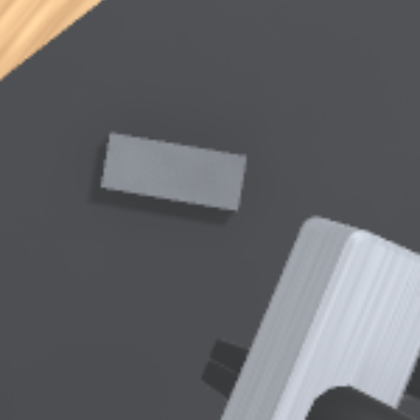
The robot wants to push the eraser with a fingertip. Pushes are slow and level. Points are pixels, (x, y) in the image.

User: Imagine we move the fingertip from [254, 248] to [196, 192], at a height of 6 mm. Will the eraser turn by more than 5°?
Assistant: Yes.
